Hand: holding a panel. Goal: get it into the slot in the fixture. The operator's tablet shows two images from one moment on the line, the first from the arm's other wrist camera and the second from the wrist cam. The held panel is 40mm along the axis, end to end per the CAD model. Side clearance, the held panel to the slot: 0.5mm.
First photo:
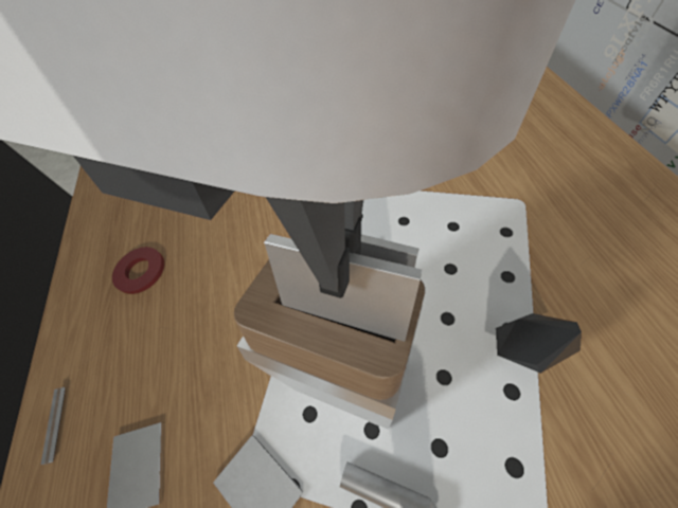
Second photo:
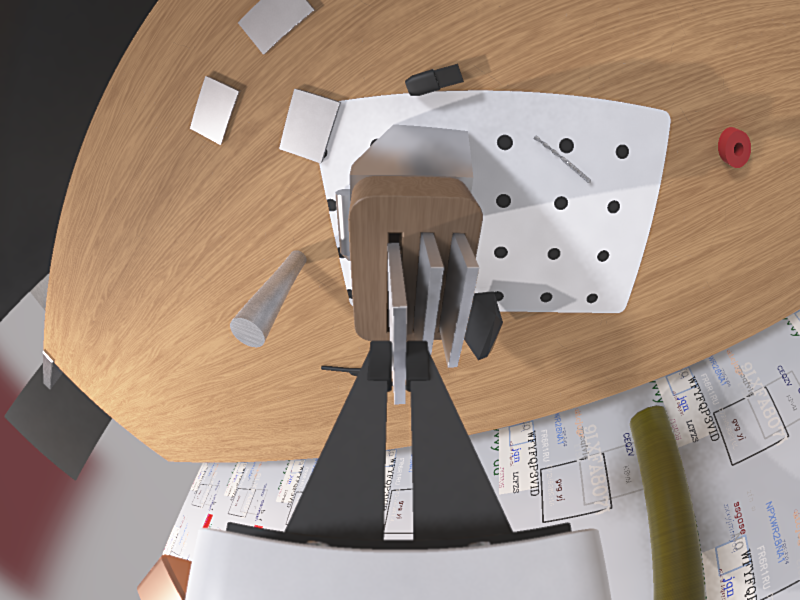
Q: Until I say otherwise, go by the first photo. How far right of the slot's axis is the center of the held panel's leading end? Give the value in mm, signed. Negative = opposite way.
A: 3.6
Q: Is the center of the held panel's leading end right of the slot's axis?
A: Yes
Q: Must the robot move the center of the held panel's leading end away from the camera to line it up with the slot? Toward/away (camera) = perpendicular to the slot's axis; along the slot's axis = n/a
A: Yes
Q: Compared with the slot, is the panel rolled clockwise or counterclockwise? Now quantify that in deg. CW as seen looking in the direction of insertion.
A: 2 degrees counterclockwise
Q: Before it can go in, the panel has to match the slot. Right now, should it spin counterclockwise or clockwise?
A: clockwise
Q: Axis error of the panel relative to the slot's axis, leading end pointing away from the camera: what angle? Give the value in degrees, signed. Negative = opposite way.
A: 0
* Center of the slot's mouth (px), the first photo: (333, 315)
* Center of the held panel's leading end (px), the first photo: (342, 318)
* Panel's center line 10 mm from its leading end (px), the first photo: (341, 305)
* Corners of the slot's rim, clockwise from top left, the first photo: (280, 292), (398, 330), (394, 342), (274, 301)
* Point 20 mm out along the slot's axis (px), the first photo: (331, 287)
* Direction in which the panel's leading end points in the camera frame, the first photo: [0.05, 0.68, 0.73]
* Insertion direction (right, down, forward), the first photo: [0.05, 0.68, 0.73]
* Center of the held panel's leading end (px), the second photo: (393, 295)
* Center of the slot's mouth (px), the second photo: (393, 288)
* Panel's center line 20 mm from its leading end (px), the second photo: (396, 326)
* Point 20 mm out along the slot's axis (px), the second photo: (396, 318)
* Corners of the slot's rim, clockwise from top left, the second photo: (388, 233), (402, 233), (398, 332), (386, 332)
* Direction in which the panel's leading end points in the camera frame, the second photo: [-0.07, -0.63, 0.77]
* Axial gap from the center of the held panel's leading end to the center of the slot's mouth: 0.2 mm
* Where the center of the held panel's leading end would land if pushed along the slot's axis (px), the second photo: (393, 295)
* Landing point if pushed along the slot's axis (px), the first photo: (342, 318)
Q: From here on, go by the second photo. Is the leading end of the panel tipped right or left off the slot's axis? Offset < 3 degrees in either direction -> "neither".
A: neither
